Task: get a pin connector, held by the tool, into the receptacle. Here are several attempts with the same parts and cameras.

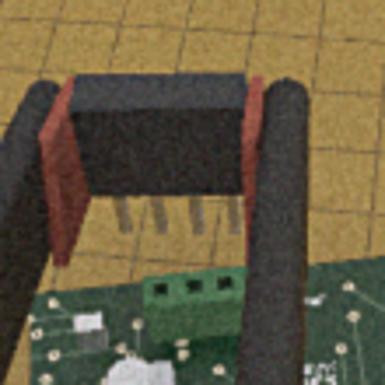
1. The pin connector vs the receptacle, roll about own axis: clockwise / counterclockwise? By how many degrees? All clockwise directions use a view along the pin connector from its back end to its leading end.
Clockwise, 7°
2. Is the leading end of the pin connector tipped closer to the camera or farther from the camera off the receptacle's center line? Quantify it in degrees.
Closer, 5°

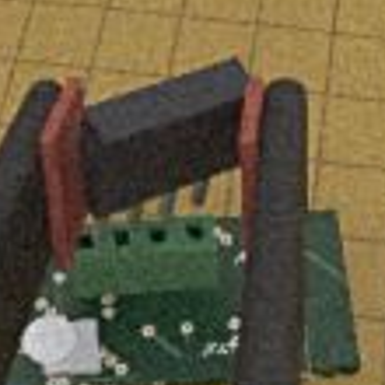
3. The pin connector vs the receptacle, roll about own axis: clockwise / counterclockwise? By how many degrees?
Counterclockwise, 24°
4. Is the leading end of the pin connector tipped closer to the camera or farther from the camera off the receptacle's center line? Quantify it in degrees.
Closer, 1°

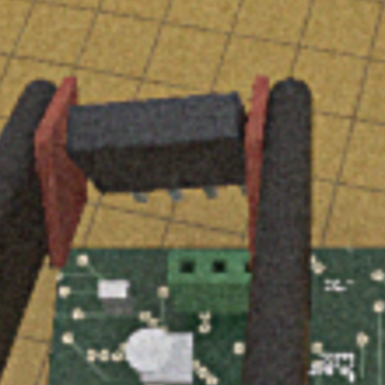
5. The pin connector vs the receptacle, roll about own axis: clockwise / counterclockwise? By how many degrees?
Counterclockwise, 2°
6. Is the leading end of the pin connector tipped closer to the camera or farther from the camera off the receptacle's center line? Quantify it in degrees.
Farther, 8°

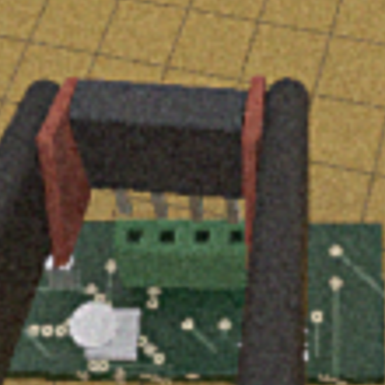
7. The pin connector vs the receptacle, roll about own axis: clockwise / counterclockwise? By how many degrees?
Clockwise, 5°
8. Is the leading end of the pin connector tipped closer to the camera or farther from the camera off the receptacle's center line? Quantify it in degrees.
0°

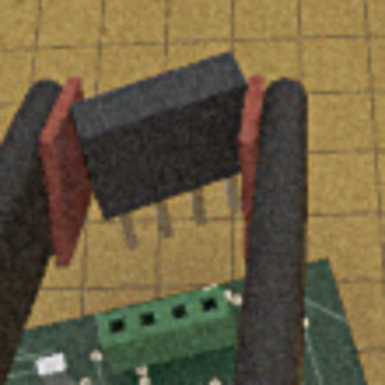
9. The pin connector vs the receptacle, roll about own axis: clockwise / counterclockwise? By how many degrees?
Counterclockwise, 8°
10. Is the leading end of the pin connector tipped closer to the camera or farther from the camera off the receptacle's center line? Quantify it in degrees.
Closer, 7°

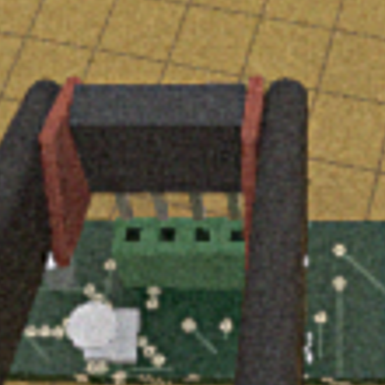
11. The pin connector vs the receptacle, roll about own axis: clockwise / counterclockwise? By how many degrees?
0°
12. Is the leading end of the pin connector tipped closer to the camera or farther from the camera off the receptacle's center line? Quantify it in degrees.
0°
